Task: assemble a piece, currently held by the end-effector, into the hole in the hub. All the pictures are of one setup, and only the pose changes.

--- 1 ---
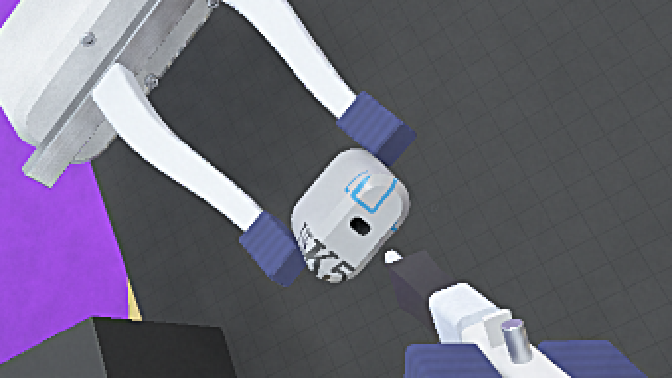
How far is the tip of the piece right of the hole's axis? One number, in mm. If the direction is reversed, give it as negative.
2

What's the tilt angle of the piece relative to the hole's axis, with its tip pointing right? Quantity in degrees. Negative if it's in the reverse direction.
-4.4

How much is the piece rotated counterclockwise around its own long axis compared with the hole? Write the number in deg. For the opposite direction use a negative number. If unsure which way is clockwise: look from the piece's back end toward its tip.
-32.3

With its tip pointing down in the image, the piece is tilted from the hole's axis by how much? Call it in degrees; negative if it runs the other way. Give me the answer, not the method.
2.5
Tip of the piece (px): [392, 260]
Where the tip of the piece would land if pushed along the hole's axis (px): [369, 228]
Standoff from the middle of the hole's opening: 21 mm

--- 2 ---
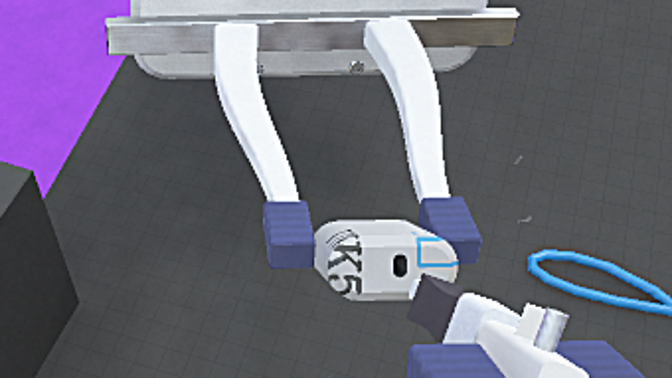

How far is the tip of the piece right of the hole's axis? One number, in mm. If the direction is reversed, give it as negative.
0

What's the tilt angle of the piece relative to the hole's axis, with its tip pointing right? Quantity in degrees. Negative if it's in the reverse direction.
-0.2

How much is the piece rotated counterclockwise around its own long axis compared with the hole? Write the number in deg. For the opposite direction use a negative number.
-20.0

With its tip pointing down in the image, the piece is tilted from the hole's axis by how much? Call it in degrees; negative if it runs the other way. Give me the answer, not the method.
-0.1
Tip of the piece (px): [416, 289]
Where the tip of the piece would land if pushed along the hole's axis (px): [399, 277]
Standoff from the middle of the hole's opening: 13 mm

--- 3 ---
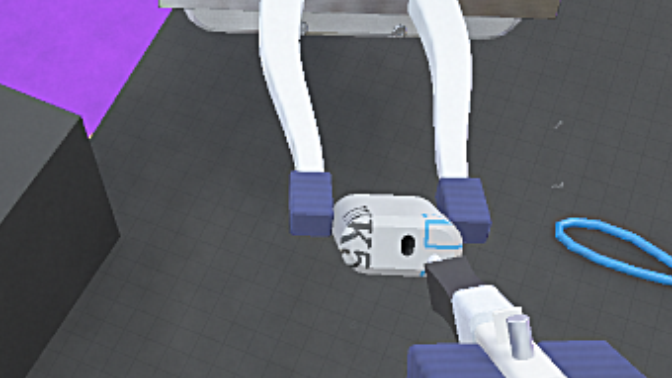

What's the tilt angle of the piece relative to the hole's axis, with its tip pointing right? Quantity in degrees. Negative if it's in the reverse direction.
-0.3

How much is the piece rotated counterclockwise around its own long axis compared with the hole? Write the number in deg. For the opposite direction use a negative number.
14.7

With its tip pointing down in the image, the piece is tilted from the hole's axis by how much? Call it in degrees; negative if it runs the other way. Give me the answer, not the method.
-0.3
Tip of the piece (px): [434, 265]
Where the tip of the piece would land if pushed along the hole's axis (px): [408, 231]
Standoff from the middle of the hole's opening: 29 mm
